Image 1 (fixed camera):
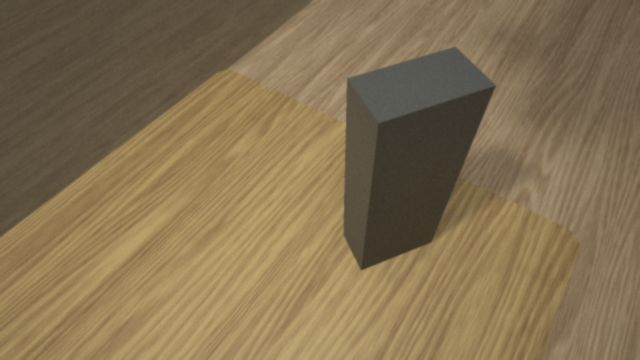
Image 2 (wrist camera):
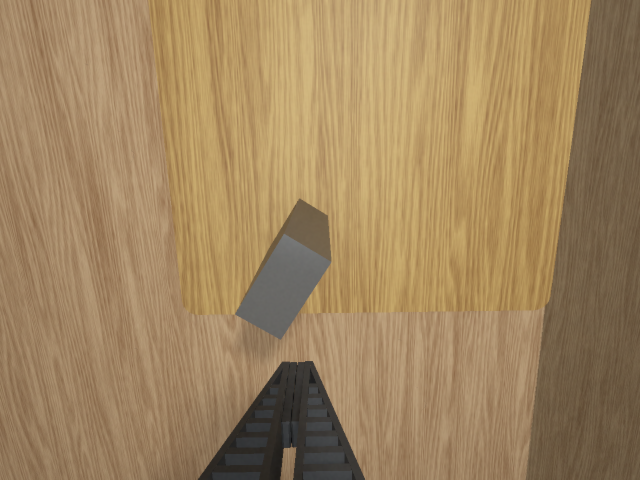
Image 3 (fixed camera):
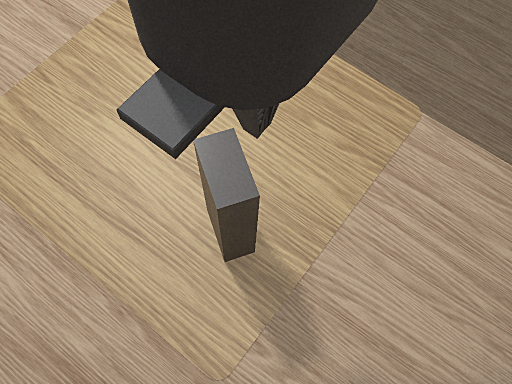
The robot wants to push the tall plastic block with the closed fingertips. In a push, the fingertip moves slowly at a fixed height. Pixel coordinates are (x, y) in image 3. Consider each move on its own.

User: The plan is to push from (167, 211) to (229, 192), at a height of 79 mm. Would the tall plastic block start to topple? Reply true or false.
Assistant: true

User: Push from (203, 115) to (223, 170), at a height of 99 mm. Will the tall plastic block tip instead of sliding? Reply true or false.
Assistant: true

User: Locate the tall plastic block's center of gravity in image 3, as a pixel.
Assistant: (228, 204)
